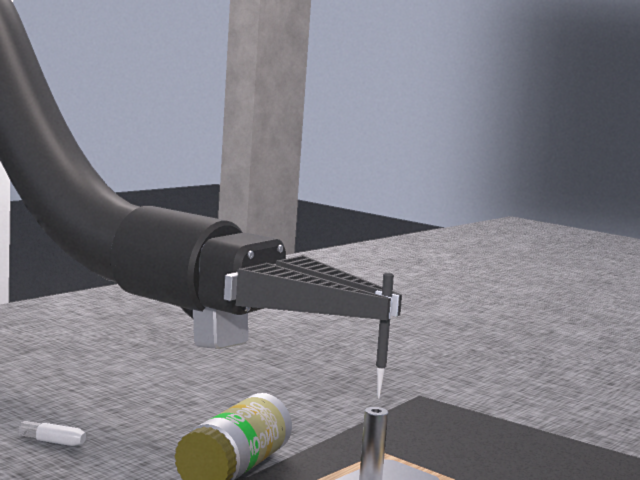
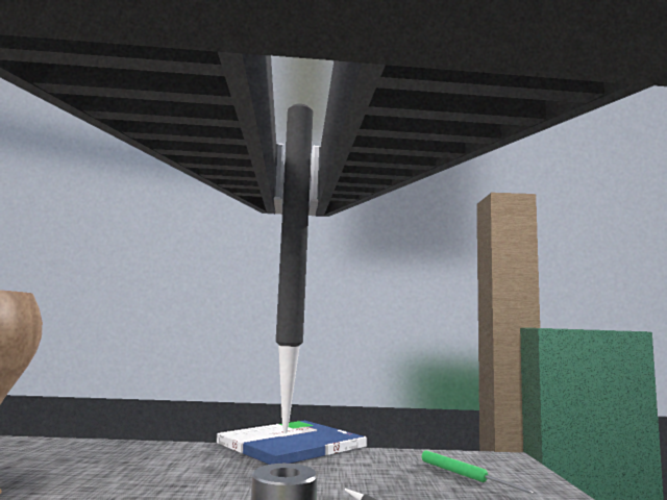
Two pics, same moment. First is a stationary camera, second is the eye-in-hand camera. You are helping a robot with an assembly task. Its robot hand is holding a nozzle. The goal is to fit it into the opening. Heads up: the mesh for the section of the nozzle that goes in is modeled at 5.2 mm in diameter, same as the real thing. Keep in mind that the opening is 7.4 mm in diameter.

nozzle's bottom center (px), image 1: (378, 398)
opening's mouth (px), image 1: (376, 410)
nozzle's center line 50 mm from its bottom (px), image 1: (384, 324)
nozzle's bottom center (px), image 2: (285, 433)
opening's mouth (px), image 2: (285, 472)
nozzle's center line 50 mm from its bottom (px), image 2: (294, 230)
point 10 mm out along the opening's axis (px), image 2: (287, 428)
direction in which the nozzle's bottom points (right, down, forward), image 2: [-0.03, 0.99, -0.15]
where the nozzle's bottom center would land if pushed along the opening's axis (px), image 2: (283, 471)
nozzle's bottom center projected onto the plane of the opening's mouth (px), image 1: (377, 410)
